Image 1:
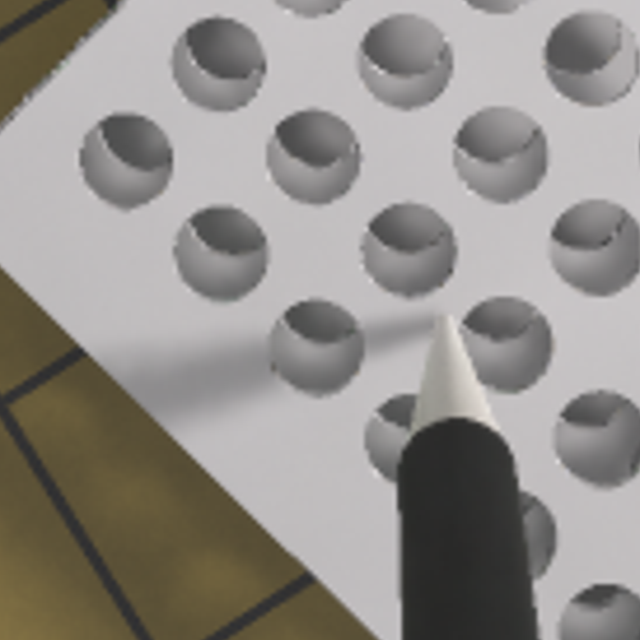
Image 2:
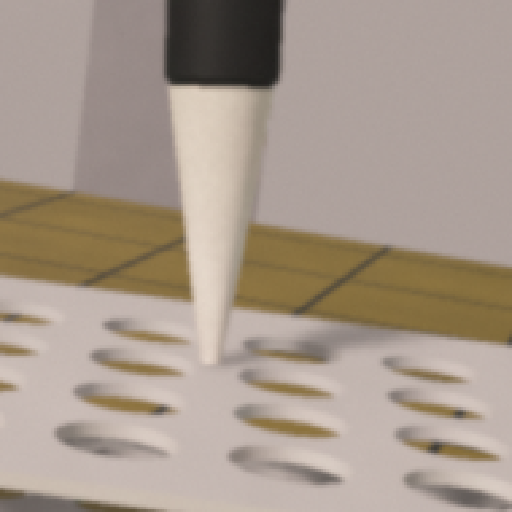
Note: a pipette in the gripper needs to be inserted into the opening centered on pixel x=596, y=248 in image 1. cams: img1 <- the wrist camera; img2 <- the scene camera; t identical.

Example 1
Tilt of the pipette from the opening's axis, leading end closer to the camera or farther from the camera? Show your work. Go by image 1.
If it were straight, the pipette would be seen about 21° from end-on
It's seen about 29° from end-on
Its back end leans 29 - 21 = 8° farther from the camera, so its leading end points closer to the camera
=> closer
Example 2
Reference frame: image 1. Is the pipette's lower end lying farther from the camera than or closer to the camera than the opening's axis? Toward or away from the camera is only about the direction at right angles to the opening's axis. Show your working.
Image 1: leading end at (444, 322), opening at (596, 248)
Image 2: leading end at (211, 362), opening at (130, 397)
Let g be the gap along the axis, d the offset away from image 1's camera, and s the offset to the right in image 1
s ≈ -21.3 mm
In image 1 it looks 2.0 mm out along the axis: 0.34 g + 0.93 d + 0.12 s = 2.0
In image 2 it looks 5.3 mm out along the axis: 0.97 g + 0.15 d - 0.2 s = 5.3
Solving: g = 0.3 mm, d = 4.8 mm
=> farther
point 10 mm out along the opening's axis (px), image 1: (607, 275)
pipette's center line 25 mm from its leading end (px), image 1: (453, 436)
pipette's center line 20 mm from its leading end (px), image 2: (217, 187)
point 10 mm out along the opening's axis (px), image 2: (142, 305)
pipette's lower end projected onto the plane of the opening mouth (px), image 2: (210, 364)
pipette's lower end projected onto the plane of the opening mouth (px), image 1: (444, 321)
